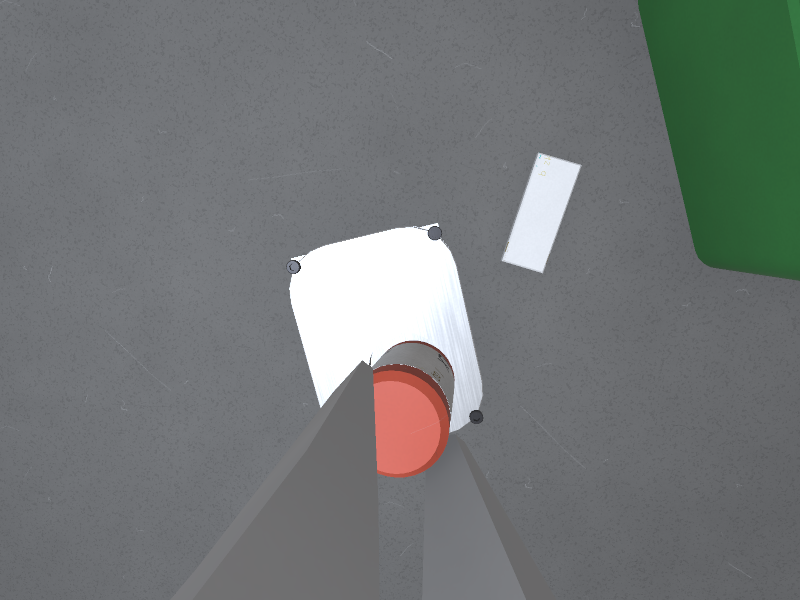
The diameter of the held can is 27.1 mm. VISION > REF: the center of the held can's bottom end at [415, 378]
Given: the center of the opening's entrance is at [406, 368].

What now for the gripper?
Swing the held can's back end 5.4 deg to the right and 3.9 deg further from the camera, pivoting on its leading end. Move the held can 3.9 mm to the left and 5.2 mm further from the camera. Then guide it straight in.
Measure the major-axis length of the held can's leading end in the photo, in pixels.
68 px
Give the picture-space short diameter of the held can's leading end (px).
64 px
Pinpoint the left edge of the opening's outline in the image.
[369, 362]
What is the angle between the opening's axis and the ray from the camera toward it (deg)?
20.1 deg
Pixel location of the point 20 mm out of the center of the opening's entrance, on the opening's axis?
[402, 388]
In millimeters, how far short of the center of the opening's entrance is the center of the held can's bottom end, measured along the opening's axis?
21.6 mm
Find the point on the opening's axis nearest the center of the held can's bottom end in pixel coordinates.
[401, 390]
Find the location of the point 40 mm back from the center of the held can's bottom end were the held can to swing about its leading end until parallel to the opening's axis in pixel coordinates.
[407, 437]
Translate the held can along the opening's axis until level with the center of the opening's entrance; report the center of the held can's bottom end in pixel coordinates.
[417, 358]
